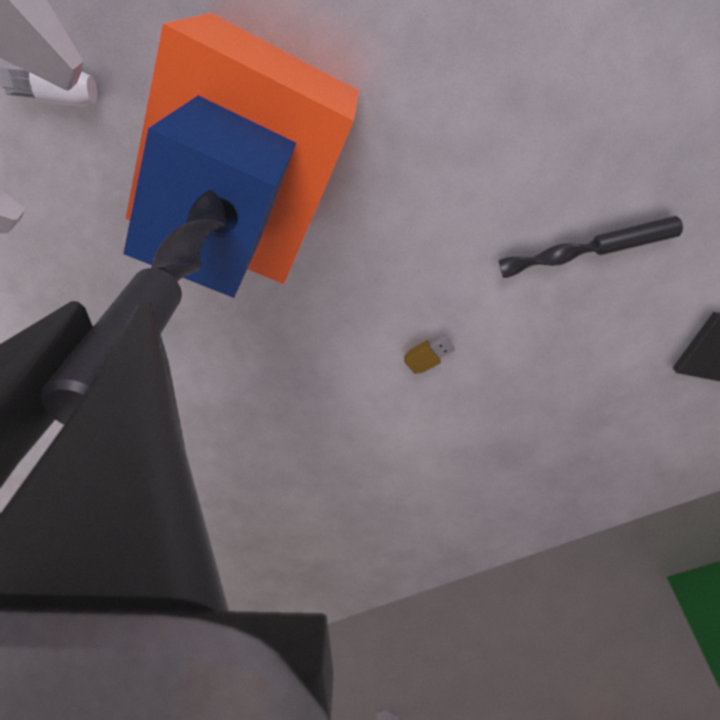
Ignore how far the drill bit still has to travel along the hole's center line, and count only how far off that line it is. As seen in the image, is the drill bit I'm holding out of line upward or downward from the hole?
upward
